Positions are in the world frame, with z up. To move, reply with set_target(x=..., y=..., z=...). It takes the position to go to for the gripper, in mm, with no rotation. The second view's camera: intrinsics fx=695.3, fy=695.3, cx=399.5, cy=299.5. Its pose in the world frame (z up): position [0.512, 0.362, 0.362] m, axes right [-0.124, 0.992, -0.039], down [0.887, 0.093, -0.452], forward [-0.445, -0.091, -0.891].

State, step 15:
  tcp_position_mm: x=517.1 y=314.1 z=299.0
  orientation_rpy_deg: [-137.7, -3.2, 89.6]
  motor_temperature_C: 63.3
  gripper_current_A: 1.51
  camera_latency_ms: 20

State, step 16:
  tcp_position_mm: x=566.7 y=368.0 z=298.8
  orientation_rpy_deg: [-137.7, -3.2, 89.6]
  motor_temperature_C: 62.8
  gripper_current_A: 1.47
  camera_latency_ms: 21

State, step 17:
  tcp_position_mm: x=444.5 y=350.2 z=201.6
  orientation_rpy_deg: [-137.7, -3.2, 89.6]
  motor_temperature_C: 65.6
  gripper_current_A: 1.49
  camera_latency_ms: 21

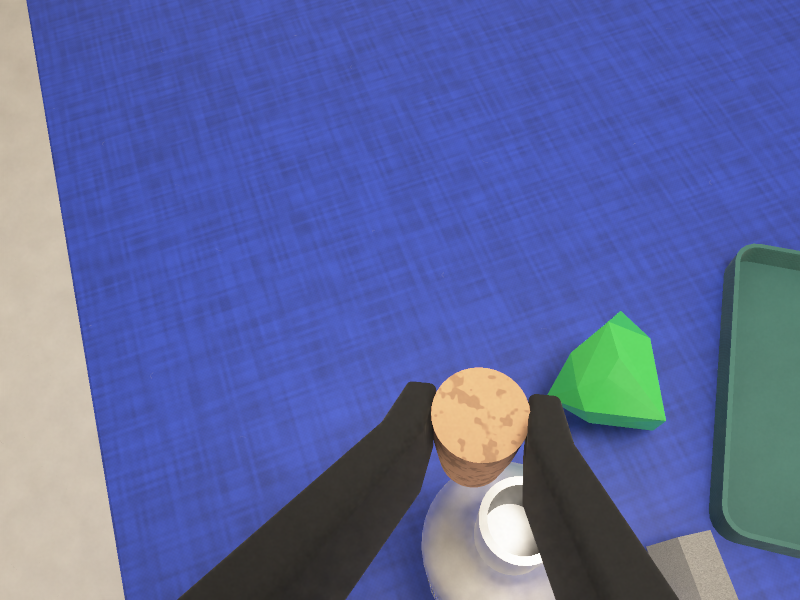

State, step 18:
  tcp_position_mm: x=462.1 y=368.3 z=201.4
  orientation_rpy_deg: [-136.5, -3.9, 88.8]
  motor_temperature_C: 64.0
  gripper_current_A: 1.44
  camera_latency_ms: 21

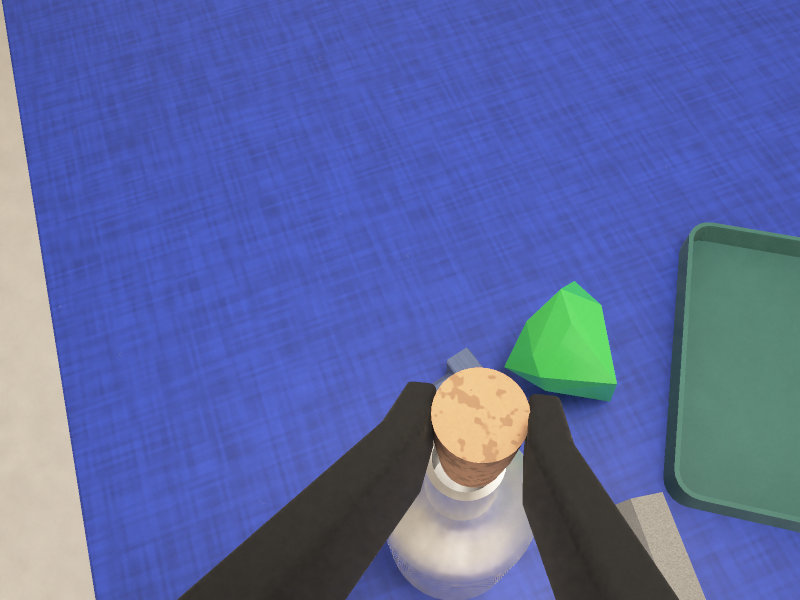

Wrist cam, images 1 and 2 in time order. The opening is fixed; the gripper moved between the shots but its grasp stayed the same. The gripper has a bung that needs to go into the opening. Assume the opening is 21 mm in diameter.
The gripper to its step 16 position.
set_target(x=566.7, y=368.0, z=298.8)
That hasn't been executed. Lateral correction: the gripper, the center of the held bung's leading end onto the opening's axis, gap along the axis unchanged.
set_target(x=454.2, y=367.4, z=201.4)
